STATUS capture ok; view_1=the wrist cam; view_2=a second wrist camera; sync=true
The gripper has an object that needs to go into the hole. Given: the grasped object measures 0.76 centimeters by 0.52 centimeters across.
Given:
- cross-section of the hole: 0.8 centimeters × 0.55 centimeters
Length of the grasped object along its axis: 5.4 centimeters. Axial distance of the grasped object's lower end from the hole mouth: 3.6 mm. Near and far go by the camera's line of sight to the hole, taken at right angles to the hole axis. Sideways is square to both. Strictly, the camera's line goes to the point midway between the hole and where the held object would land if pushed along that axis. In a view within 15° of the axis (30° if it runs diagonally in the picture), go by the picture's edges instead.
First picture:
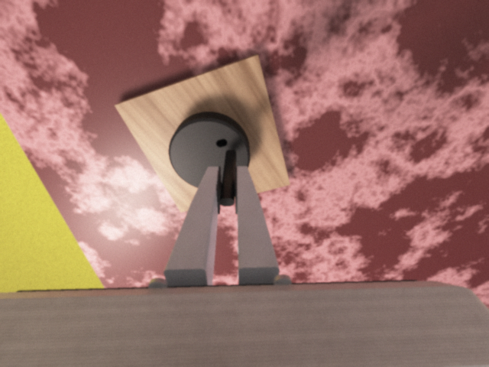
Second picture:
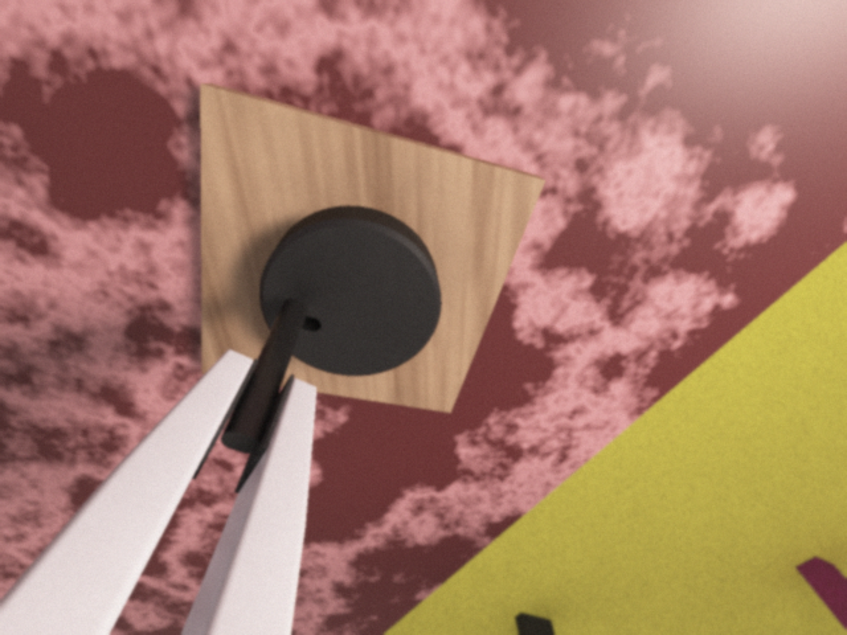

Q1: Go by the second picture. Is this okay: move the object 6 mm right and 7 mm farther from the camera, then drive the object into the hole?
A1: Not yet. Twist the object 18 deg counterclockwise, as seen from its back end. Then make that move, and push it straight in.

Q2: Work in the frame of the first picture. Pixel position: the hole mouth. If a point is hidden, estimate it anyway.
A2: (221, 143)

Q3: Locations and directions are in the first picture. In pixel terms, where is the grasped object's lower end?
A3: (231, 153)

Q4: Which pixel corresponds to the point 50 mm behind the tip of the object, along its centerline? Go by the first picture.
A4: (227, 197)

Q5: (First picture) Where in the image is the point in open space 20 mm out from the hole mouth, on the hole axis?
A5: (219, 156)

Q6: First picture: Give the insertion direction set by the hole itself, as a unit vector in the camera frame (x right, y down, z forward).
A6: [-0.01, -0.57, 0.82]

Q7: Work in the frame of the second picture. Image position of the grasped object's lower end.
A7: (295, 307)

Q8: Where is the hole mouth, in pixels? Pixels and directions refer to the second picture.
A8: (308, 324)

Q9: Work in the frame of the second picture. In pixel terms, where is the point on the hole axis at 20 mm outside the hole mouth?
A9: (296, 361)

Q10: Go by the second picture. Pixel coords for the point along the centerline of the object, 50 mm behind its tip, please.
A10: (246, 429)

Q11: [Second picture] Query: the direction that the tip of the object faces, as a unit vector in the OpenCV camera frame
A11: [-0.06, -0.52, 0.85]

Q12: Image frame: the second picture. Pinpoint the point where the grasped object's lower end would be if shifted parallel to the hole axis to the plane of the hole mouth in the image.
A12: (297, 301)

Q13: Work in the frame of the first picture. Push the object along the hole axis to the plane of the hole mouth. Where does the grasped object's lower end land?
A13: (231, 150)
